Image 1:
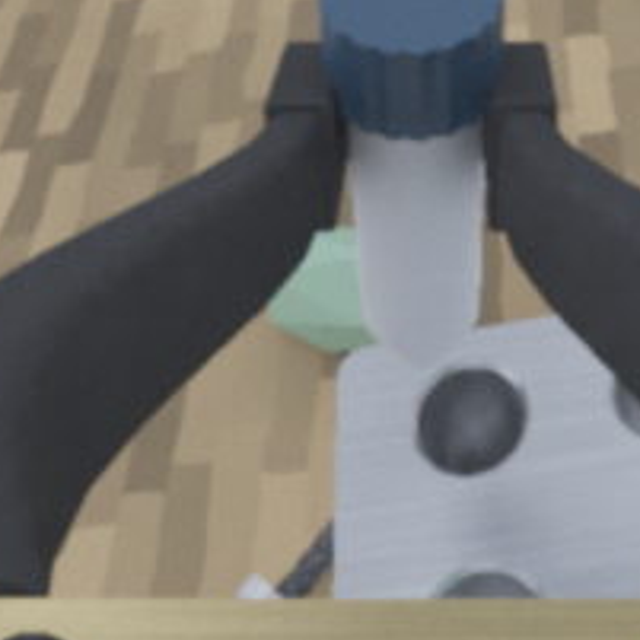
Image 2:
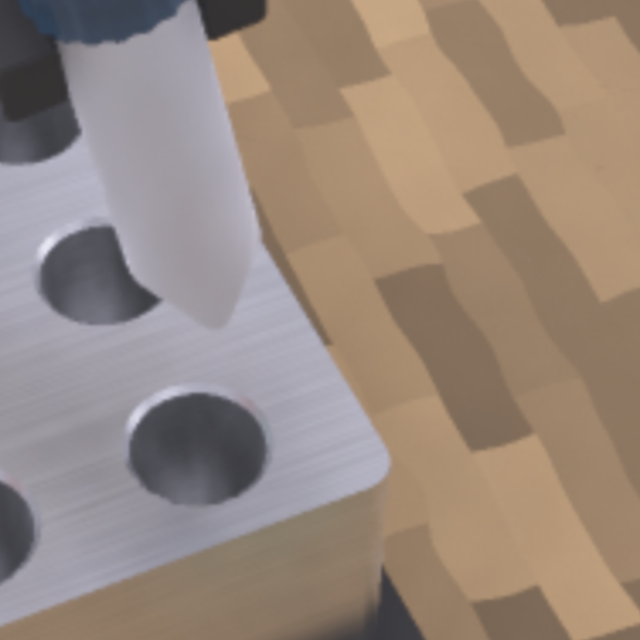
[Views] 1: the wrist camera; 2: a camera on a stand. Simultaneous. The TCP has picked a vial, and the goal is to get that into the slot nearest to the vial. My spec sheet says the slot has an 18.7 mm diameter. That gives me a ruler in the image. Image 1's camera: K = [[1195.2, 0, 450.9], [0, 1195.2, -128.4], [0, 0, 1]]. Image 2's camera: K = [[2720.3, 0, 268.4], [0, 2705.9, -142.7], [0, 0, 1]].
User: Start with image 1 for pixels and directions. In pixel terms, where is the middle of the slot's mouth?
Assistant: (469, 415)
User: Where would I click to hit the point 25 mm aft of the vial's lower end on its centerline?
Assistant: (419, 264)
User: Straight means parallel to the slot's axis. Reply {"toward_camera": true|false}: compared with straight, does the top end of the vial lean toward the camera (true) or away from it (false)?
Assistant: {"toward_camera": true}
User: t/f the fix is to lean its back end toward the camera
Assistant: false
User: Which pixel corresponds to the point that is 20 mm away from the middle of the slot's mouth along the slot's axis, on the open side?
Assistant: (445, 349)
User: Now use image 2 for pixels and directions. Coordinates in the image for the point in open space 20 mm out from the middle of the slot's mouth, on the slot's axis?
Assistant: (198, 349)
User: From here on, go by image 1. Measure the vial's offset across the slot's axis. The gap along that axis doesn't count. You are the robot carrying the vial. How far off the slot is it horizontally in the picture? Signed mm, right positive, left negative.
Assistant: -4 mm
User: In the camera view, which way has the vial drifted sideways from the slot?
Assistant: To the left
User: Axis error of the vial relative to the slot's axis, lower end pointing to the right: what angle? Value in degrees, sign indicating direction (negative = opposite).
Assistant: -10
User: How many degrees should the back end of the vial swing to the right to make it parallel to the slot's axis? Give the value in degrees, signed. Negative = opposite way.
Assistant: -10
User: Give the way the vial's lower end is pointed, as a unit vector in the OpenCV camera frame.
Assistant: [0.00, 0.79, 0.62]
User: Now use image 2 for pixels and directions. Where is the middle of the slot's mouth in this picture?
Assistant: (197, 443)
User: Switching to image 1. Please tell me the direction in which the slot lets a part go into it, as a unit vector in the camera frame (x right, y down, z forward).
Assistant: [0.19, 0.79, 0.58]
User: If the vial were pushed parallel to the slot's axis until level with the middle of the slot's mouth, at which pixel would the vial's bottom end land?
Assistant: (450, 432)
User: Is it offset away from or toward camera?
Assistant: Toward
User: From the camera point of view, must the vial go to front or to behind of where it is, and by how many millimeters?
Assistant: To behind, 1 mm
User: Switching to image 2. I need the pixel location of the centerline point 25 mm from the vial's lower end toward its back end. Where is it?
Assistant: (178, 196)
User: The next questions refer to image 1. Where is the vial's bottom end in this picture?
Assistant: (422, 357)
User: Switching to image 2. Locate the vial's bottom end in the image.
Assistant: (215, 316)
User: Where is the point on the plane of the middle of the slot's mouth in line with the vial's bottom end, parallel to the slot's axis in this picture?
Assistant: (214, 422)
